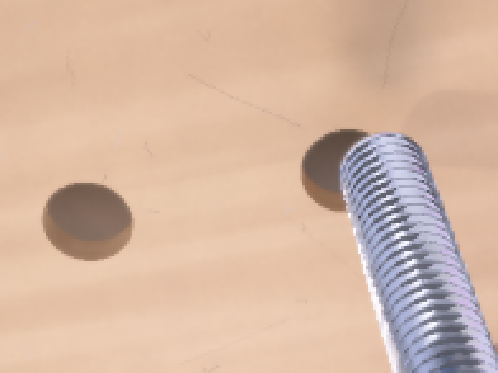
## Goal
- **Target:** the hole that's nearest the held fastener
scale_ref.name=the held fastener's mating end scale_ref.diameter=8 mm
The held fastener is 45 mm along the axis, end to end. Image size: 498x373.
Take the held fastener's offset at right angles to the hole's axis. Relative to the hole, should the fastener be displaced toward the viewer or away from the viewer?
Away from the viewer

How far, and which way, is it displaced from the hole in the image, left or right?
3.2 mm right

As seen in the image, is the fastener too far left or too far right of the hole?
Too far right

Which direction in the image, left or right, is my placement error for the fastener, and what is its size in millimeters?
Right, 3.2 mm

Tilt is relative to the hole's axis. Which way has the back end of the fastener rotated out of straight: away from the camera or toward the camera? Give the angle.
Away from the camera, 6°

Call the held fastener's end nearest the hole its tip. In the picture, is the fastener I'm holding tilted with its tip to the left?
Yes

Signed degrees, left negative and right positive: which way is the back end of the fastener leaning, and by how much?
+6°

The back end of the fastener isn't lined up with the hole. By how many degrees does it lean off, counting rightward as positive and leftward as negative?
+6°
